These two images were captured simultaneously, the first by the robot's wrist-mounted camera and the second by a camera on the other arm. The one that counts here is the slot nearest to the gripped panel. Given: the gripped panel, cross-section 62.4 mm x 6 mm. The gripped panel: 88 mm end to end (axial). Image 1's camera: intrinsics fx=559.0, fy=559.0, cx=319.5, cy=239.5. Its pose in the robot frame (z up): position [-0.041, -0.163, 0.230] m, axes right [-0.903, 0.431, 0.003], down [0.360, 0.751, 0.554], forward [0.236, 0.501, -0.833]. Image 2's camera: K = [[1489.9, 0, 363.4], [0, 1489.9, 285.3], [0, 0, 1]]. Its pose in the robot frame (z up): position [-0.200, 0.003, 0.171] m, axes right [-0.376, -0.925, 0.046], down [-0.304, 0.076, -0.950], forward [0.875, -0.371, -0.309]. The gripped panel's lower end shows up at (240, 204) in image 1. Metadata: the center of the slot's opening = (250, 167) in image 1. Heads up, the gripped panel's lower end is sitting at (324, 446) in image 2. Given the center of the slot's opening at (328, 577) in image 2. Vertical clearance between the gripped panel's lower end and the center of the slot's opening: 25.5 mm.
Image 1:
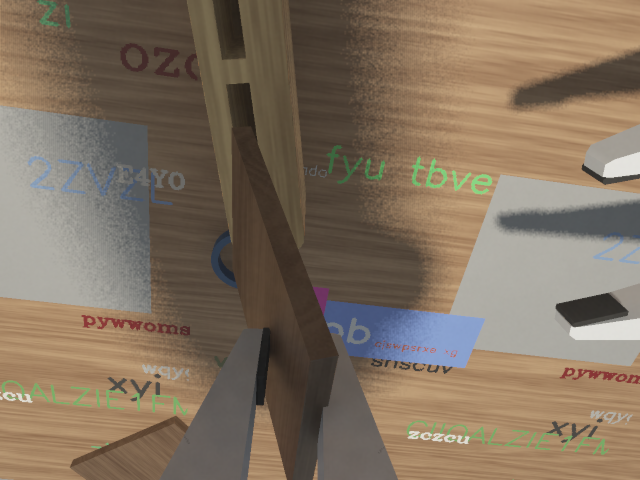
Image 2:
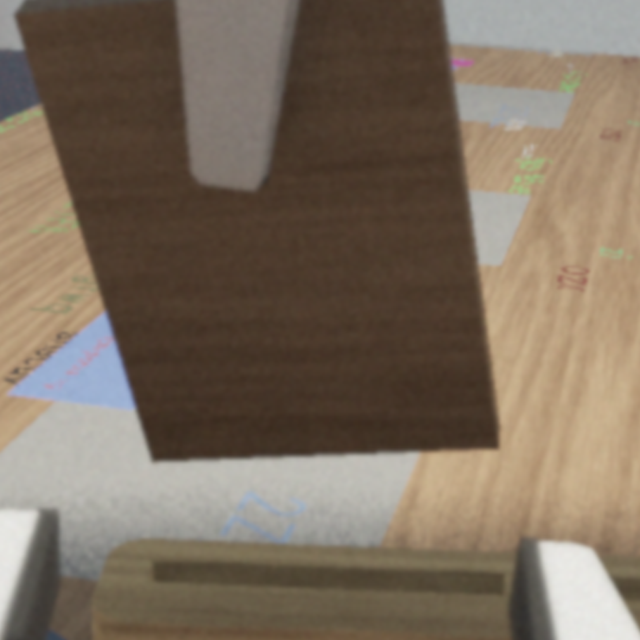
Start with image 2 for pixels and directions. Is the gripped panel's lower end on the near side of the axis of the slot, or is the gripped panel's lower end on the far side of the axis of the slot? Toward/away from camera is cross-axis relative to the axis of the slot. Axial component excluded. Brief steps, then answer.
Image 2: leading end at (324, 446), slot at (328, 577)
Image 1: leading end at (240, 204), slot at (250, 167)
Let g be the gap along the axis, d the offset away from image 2's camera, and s the offset to the right in image 2
s ≈ -1.8 mm
In image 2 it looks 22.7 mm out along the axis: 0.87 g + 0.49 d = 22.7
In image 1 it looks -0.3 mm across the axis (right is positive): -0.95 d - 0.33 s = -0.3
Solving: g = 25.6 mm, d = 0.9 mm
Answer: Far side
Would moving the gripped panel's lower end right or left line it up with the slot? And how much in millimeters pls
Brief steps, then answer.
Leading end at (324, 446), slot at (328, 577)
Gap along the axis ≈ 25.5 mm
Pushed straight in, it lands at (318, 574)
Its miss has a component of 9.9 px left
Scale that way ≈ 5.5 px/mm
Offset = 9.9 / 5.5 = 1.8 mm
Answer: Right, 1.8 mm
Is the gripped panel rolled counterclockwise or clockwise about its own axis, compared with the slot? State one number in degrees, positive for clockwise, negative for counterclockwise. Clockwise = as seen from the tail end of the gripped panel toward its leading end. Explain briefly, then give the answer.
Across its leading end, its midline runs from (155, 452) to (500, 439)
Matched to the slot, that would run from (151, 468) to (499, 422)
So it's rolled about 8° clockwise
Answer: 8
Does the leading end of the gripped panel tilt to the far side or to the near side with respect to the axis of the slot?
Far side
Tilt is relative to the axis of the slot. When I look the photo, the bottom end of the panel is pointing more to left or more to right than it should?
right
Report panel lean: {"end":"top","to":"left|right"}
{"end":"top","to":"left"}
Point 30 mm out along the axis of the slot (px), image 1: (241, 206)
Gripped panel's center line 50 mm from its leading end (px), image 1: (274, 315)
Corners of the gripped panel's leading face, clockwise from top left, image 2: (159, 441), (501, 427), (499, 450), (151, 463)
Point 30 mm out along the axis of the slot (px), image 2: (335, 424)
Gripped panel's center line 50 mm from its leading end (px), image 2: (271, 206)
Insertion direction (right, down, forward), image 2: [-0.05, 0.95, 0.31]
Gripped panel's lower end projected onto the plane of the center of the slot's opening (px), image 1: (248, 171)
